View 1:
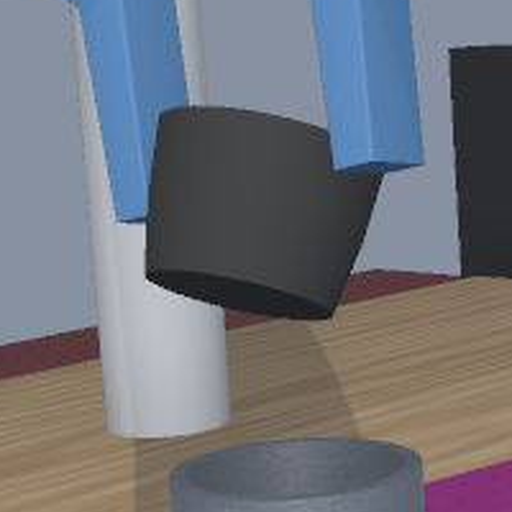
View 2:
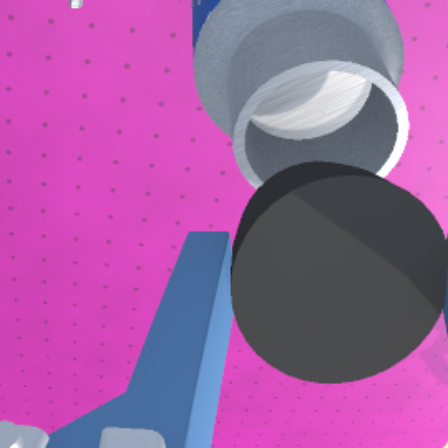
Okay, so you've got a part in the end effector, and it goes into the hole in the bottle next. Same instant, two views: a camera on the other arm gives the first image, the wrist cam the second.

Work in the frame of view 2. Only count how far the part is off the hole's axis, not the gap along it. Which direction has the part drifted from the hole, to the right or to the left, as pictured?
It has drifted to the left.

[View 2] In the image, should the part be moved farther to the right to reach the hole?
Yes

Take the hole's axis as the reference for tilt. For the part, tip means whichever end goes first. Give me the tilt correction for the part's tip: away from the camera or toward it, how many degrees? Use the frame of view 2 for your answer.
Toward the camera, 23°

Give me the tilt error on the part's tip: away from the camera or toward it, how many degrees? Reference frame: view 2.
Away from the camera, 23°

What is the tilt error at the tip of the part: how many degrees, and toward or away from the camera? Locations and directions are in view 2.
23° away from the camera

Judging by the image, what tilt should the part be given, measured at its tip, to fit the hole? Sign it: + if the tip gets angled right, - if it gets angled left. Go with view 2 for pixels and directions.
7°

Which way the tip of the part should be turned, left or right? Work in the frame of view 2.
It should be turned to the right.

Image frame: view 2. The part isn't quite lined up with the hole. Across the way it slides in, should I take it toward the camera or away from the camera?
toward

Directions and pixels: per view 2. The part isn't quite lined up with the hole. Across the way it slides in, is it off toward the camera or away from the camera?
away
